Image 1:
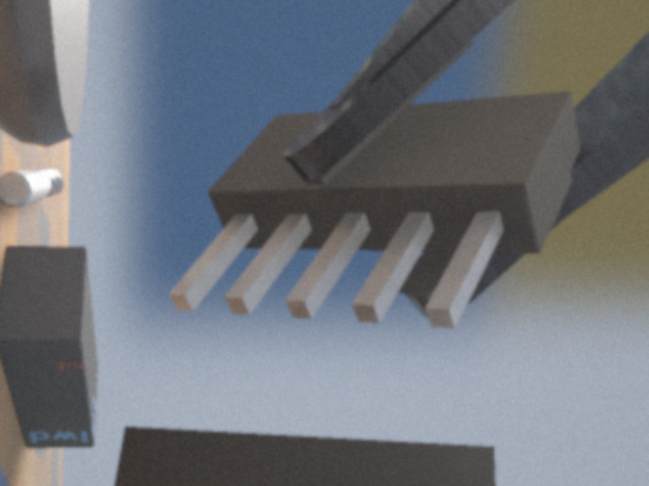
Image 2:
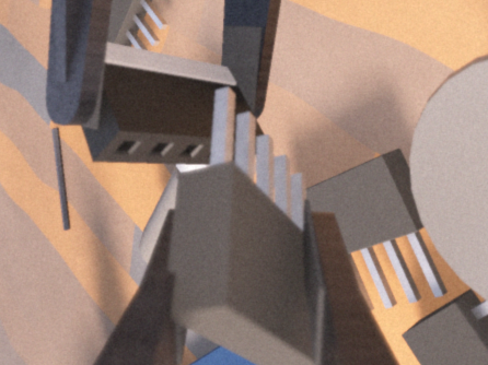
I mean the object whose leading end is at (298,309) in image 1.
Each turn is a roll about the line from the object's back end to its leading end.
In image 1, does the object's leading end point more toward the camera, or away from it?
Toward
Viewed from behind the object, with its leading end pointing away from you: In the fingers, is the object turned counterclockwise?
Yes
